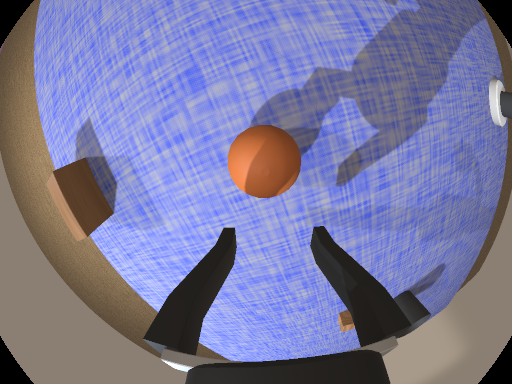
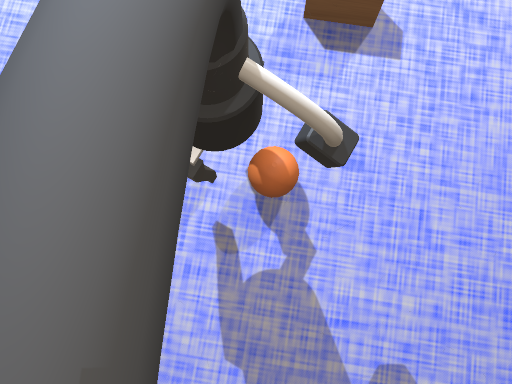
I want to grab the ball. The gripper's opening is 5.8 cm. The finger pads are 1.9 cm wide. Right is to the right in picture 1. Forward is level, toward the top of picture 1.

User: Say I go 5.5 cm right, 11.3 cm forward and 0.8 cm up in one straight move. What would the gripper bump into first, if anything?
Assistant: The ball
